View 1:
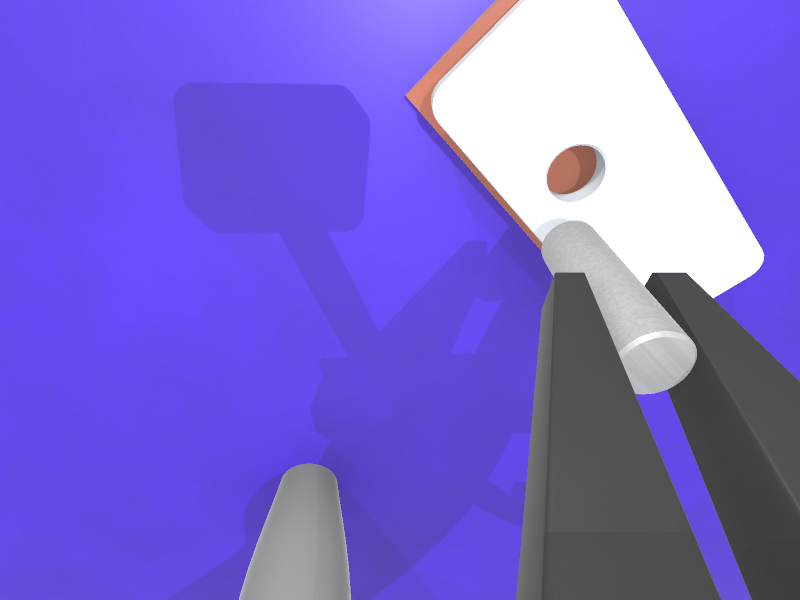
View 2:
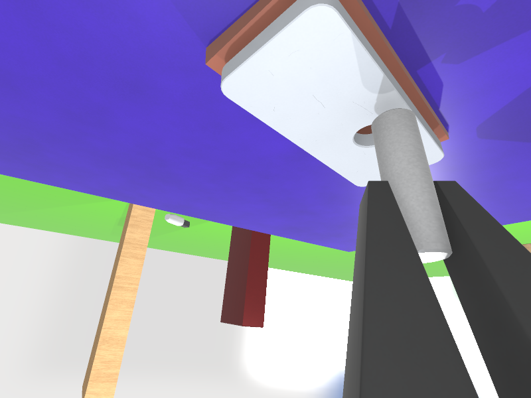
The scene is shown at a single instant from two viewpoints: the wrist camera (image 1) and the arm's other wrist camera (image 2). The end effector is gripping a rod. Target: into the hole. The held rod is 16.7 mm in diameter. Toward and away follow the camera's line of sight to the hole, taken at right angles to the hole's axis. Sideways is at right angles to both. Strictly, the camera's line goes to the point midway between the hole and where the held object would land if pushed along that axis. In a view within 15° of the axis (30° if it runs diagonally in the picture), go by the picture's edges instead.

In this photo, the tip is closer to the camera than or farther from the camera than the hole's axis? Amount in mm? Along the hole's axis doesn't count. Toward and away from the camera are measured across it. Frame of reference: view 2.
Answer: Closer, 17.0 mm
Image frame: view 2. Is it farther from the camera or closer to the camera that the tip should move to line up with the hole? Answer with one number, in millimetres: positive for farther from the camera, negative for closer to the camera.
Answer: 17.0
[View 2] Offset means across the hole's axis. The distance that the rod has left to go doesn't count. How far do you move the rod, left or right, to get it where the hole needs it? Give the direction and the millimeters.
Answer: 9.0 mm left
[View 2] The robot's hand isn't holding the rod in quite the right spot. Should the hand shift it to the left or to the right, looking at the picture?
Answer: It should shift it to the left.
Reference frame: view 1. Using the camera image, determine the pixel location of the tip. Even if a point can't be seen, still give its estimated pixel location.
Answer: (568, 245)
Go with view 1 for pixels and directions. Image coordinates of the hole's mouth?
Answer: (576, 175)
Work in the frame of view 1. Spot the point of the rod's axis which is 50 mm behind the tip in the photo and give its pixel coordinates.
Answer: (642, 348)
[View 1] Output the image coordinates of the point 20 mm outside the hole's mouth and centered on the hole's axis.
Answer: (602, 199)
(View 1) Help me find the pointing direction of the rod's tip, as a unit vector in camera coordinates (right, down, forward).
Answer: [0.00, -0.54, 0.84]
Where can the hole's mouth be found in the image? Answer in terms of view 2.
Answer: (372, 136)
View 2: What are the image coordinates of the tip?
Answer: (392, 121)
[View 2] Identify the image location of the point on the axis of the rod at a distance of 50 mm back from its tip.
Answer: (419, 240)
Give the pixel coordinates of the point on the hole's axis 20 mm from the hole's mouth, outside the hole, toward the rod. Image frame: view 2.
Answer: (379, 173)
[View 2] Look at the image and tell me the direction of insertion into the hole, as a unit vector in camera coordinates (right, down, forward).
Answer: [0.00, -0.90, 0.43]
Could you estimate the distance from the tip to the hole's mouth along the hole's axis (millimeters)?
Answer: 6.9 mm
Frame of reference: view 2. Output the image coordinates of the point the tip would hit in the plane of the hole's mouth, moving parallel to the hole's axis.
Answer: (389, 107)
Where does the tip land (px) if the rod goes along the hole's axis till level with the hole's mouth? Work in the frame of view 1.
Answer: (561, 235)
